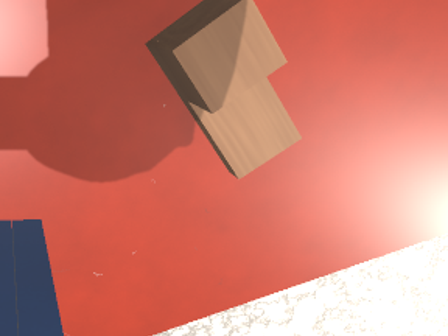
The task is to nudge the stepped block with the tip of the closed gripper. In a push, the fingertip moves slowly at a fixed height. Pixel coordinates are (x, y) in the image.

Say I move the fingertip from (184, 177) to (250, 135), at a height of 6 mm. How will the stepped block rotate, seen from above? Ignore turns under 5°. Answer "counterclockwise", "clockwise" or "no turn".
counterclockwise
